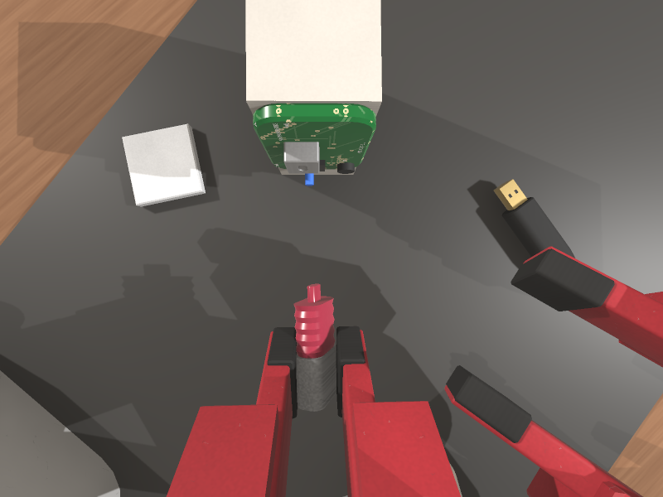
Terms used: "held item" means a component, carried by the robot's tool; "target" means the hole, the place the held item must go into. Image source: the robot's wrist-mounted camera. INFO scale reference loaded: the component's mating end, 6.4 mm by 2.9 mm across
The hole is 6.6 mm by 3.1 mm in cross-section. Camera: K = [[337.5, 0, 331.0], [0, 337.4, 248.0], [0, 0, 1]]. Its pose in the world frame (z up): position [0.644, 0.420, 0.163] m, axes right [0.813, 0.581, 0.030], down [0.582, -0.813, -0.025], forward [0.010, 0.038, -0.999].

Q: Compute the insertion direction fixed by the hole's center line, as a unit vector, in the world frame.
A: [-0.59, 0.81, 0.00]

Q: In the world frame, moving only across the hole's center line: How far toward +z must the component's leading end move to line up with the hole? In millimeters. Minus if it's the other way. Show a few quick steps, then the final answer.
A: Move to the right ≈ -3.3 mm, along [0.81, 0.59, -0.04]
Move further from the camera ≈ -1.7 mm, along [-0.03, -0.02, -1.00]
z: -3.3 × -0.04 + -1.7 × -1.0 = 1.8 mm
Answer: 1.8

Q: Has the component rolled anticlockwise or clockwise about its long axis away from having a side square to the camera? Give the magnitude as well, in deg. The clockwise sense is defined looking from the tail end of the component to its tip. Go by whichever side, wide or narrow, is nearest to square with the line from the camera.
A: Anticlockwise, 25°

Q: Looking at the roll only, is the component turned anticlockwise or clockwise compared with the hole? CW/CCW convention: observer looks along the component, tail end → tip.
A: Anticlockwise

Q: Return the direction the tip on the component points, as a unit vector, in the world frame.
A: [-0.61, 0.79, 0.05]

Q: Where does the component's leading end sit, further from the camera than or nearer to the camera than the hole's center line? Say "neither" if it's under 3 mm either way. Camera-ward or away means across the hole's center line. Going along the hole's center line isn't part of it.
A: neither

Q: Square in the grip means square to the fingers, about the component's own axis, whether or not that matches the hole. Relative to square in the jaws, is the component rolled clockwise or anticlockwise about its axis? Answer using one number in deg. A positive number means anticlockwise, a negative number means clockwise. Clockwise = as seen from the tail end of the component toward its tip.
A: 23

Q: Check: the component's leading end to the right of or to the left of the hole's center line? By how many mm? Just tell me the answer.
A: Right, 3.3 mm

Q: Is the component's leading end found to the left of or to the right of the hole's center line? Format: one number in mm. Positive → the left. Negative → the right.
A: -3.3

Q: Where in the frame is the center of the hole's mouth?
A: (302, 168)

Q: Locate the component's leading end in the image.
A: (313, 285)

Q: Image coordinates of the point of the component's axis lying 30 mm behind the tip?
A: (317, 375)

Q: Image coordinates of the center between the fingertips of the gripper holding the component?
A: (317, 354)

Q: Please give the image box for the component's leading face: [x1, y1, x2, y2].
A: [307, 283, 320, 286]

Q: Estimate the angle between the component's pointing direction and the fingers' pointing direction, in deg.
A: 67°

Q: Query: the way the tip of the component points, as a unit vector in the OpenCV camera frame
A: [-0.04, -1.00, -0.03]

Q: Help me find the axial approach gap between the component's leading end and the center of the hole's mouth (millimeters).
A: 38.1 mm

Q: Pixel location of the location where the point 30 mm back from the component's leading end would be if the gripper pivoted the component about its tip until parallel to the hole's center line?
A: (314, 377)

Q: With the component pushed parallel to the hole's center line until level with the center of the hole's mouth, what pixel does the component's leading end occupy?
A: (312, 169)
